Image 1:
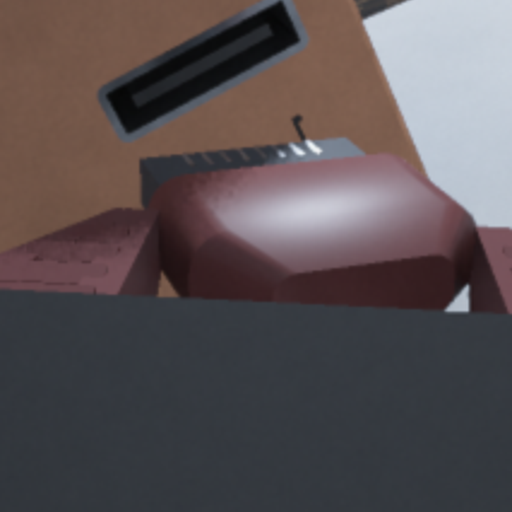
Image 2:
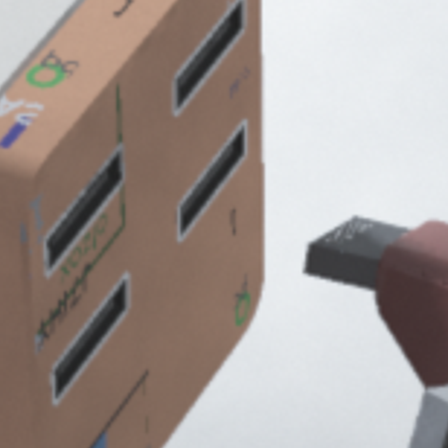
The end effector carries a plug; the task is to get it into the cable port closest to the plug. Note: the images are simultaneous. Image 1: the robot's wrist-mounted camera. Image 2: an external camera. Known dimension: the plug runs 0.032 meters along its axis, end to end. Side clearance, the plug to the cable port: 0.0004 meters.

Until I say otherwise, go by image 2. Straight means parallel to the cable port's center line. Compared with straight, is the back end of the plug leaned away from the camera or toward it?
Away from the camera
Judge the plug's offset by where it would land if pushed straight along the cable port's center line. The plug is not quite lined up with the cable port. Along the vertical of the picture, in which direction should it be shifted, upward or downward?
Upward
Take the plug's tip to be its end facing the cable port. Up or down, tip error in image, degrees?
Down 2°
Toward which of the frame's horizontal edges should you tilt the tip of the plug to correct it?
Toward the top edge
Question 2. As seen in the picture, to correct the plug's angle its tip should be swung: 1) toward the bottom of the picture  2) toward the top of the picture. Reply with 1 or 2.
2
